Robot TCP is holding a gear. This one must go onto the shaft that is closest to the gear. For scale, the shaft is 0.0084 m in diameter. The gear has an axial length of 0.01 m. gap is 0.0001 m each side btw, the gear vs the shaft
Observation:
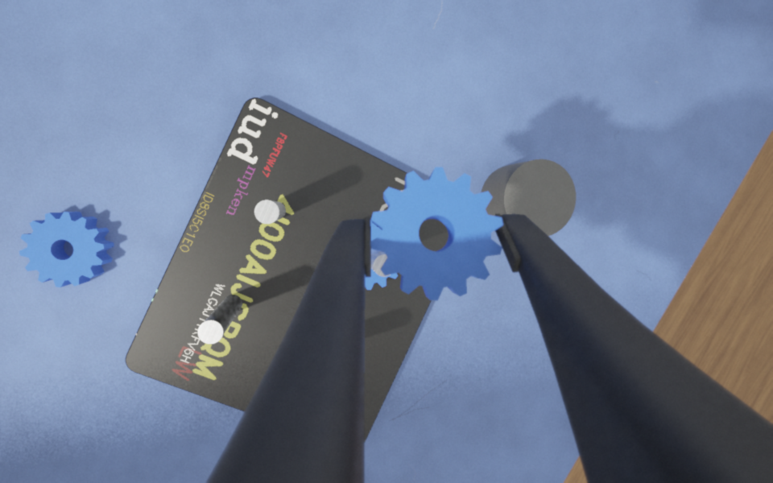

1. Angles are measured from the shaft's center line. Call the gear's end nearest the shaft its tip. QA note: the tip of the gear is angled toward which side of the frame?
Right
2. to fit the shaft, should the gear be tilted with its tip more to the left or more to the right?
left
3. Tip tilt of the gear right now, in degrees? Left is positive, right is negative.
-9.7°
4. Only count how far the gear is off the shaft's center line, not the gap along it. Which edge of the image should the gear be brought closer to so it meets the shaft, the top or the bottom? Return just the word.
bottom
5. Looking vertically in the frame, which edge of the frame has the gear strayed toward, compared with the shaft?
The top edge
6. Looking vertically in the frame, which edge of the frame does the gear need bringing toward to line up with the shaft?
The bottom edge
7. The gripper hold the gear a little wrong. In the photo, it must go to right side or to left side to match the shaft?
Left side
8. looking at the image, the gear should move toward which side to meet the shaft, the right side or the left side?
the left side
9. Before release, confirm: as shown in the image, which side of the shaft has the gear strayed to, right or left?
Right
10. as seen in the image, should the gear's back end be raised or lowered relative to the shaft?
it should be lowered.
